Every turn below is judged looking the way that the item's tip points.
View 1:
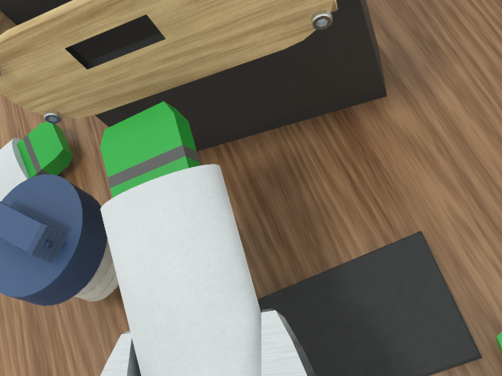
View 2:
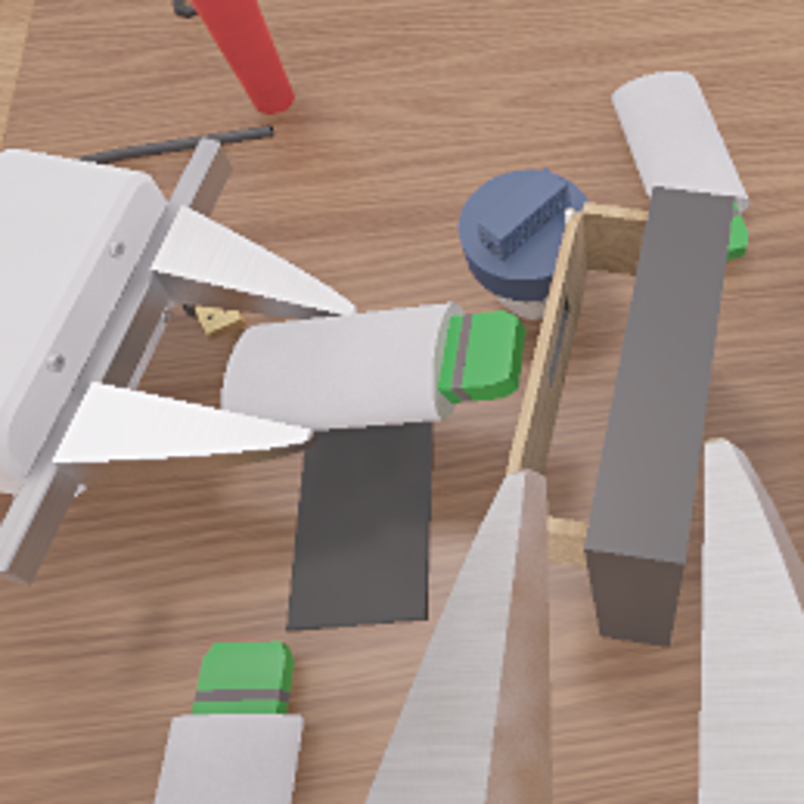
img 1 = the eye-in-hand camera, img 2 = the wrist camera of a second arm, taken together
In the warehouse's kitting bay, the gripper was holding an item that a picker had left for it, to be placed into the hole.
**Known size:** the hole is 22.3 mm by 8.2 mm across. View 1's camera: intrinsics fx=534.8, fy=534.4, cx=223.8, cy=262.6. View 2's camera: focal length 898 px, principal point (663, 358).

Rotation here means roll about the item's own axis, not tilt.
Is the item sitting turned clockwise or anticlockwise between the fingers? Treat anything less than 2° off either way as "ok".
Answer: ok
